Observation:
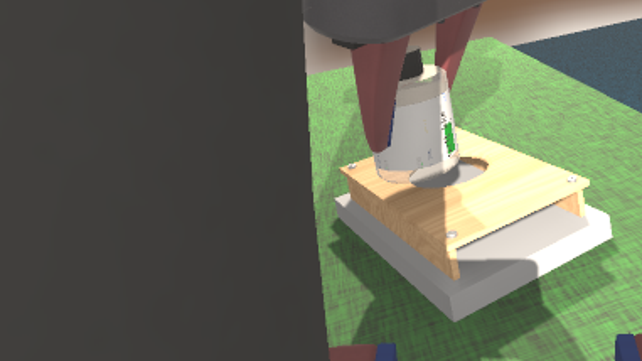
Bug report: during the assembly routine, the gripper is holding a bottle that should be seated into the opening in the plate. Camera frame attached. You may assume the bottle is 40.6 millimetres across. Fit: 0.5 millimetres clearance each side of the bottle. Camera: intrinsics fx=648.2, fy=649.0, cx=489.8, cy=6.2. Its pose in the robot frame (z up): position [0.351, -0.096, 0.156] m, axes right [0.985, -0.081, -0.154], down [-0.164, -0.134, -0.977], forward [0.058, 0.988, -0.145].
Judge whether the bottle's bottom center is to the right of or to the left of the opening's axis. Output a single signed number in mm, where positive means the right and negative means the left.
-14
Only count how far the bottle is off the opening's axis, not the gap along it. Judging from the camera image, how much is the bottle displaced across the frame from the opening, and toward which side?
14 mm toward the left
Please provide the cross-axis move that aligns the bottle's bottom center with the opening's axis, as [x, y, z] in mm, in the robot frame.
[12.7, 20.0, 0.0]
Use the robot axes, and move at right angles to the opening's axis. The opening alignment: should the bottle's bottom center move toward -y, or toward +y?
+y
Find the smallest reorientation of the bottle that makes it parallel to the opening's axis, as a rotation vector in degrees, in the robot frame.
[0, 0, 0]
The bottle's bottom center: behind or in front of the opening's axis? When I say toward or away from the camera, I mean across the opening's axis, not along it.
in front
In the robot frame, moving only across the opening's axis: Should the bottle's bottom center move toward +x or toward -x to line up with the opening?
+x
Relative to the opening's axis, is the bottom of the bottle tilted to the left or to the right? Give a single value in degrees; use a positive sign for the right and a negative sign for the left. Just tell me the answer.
0
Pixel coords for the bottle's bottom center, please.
[419, 167]
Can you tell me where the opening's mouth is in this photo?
[448, 168]
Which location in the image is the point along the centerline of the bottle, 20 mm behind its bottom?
[412, 127]
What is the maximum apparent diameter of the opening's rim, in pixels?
81
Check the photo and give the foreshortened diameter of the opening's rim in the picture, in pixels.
30
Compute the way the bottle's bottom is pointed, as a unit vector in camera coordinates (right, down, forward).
[0.15, 0.98, 0.14]
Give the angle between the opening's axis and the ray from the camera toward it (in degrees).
68
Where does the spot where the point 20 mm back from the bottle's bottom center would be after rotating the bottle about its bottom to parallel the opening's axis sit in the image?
[412, 127]
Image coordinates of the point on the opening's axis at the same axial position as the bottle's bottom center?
[444, 148]
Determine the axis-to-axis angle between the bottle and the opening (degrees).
0
